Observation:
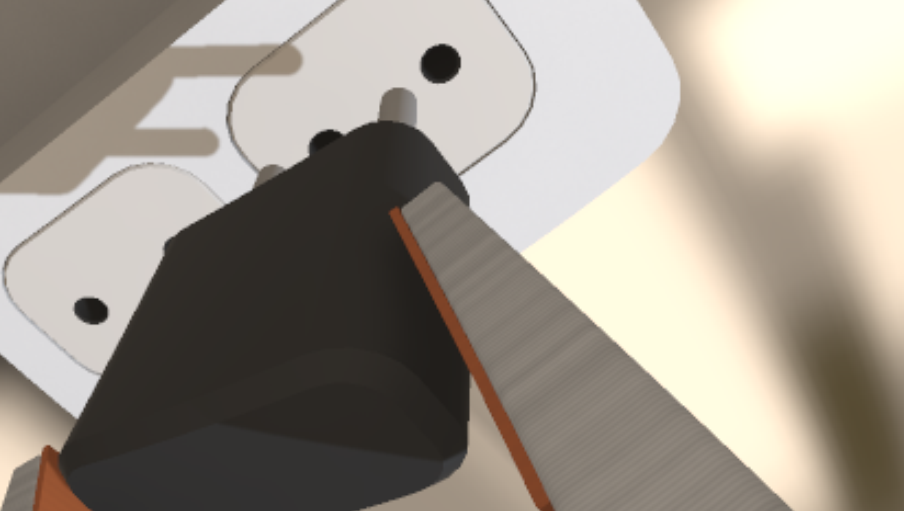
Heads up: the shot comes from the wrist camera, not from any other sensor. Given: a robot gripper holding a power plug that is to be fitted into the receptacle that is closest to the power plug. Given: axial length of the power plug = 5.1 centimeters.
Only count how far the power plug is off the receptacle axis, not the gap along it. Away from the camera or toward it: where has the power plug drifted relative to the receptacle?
Toward it
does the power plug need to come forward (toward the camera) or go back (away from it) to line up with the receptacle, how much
back, 2.4 mm
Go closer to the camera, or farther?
Farther.
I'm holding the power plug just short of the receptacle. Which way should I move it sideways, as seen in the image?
Right.
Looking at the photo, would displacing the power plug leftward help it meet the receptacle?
No
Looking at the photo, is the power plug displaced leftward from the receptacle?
Yes
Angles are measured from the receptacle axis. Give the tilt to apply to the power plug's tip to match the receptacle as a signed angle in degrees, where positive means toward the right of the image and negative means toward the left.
-12°
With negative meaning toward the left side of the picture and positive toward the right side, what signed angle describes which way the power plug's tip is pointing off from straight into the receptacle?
+12°
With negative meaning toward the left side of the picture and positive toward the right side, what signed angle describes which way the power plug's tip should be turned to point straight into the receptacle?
-12°
